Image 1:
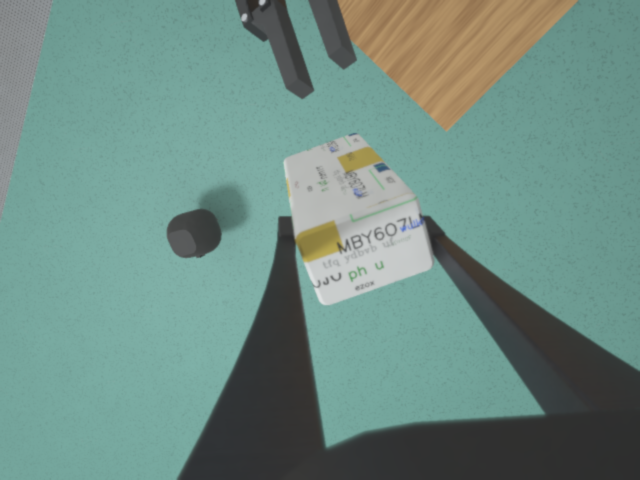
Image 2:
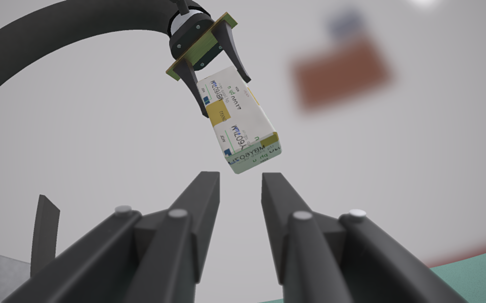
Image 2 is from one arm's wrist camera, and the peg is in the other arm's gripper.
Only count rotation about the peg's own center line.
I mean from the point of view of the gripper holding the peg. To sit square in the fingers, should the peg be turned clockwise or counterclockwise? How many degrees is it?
Clockwise, 21.1°
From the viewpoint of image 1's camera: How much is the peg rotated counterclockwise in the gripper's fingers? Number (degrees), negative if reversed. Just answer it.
21.1
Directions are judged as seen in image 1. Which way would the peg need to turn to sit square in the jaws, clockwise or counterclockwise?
Clockwise
